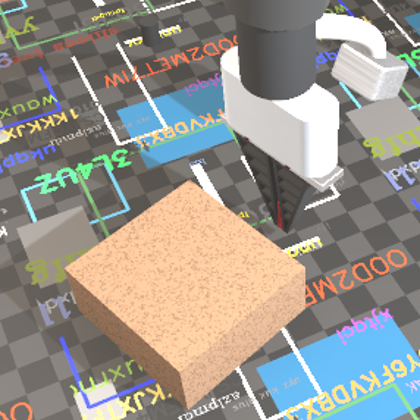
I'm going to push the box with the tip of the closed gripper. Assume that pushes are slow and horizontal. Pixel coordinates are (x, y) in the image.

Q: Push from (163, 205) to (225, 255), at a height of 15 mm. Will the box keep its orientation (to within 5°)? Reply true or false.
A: false
